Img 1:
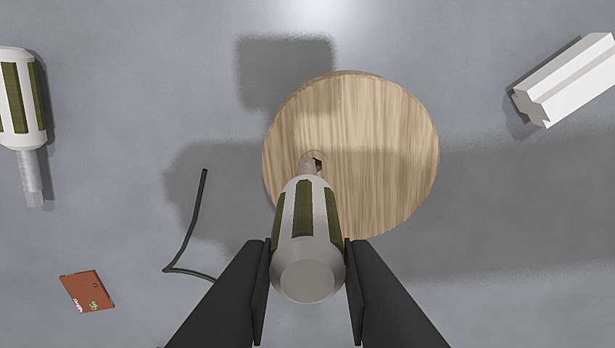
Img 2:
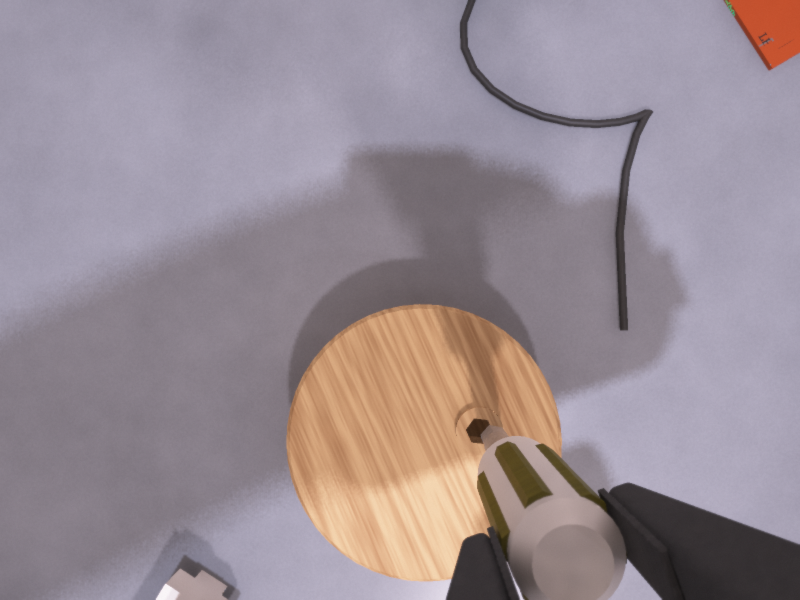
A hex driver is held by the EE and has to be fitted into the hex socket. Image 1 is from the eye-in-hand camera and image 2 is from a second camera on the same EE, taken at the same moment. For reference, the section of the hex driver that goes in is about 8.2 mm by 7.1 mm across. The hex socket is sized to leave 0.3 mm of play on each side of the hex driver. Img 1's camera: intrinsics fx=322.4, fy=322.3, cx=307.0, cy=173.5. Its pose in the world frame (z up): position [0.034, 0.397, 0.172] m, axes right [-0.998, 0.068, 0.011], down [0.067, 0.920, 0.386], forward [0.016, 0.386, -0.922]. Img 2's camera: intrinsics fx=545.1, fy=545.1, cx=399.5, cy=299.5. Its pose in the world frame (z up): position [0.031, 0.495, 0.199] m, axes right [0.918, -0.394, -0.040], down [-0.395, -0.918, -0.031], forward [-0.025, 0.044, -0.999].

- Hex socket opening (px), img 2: [479, 431]
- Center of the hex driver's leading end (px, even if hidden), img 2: [493, 437]

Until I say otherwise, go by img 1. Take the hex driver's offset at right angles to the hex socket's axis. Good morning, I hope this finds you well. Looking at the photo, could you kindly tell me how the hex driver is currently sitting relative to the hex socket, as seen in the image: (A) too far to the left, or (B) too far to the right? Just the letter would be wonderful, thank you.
A

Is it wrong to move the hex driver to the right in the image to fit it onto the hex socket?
No
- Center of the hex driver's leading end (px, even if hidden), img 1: [307, 163]
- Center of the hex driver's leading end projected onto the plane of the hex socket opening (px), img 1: [307, 161]

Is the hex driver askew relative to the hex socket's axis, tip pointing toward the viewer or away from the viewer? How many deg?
Away, 1°
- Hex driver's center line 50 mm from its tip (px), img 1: [307, 214]

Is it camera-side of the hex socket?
Yes.

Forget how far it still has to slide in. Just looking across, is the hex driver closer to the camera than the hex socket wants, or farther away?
closer
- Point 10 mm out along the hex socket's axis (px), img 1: [314, 173]

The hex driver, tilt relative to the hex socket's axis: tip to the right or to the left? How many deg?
Right, 1°

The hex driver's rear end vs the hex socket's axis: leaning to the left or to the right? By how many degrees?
Left, 1°
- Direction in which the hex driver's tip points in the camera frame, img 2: [0.02, 0.01, 1.00]
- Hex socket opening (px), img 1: [314, 165]
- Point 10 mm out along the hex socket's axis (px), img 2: [483, 438]
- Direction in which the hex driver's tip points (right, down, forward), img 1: [0.00, -0.36, 0.93]
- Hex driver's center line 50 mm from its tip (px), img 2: [527, 492]

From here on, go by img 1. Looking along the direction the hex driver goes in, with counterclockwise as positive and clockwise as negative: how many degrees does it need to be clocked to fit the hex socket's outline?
5°
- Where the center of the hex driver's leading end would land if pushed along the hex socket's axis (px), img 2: [491, 434]

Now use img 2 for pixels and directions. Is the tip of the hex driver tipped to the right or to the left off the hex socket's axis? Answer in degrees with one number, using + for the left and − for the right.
1
